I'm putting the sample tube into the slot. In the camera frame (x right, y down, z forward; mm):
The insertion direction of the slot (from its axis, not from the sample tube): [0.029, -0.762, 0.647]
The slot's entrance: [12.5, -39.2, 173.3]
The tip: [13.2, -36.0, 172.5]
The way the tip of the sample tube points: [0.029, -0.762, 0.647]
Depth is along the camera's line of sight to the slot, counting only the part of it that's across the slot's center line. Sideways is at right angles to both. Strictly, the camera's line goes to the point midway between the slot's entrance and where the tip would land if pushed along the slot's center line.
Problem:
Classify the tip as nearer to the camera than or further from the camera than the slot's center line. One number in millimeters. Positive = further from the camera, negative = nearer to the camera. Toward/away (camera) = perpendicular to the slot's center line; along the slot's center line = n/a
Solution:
1.5
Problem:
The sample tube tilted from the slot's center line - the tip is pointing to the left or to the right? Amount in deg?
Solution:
0°
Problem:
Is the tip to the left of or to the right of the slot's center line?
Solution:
right
